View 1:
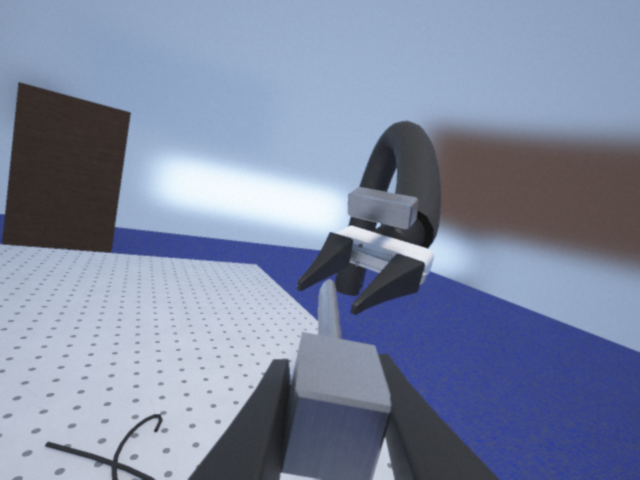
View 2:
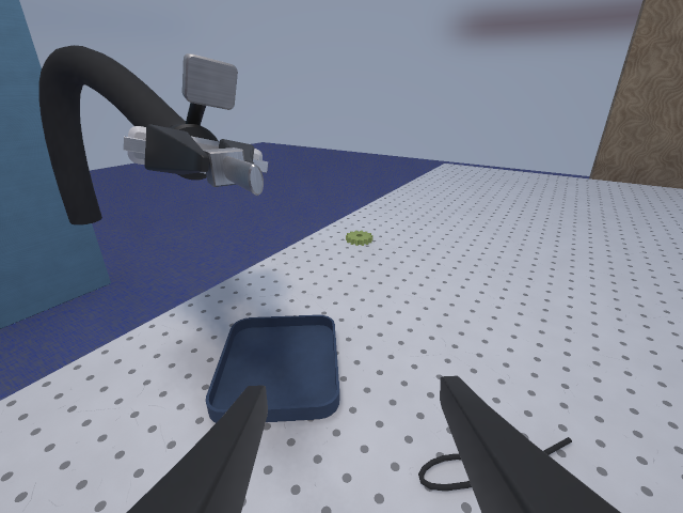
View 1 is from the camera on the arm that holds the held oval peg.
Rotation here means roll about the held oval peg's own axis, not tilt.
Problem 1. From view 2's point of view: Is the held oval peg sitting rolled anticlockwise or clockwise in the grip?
anticlockwise
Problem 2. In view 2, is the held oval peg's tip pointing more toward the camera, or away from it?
toward
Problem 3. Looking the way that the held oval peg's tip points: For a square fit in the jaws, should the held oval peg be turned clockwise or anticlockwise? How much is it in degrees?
anticlockwise, 15°
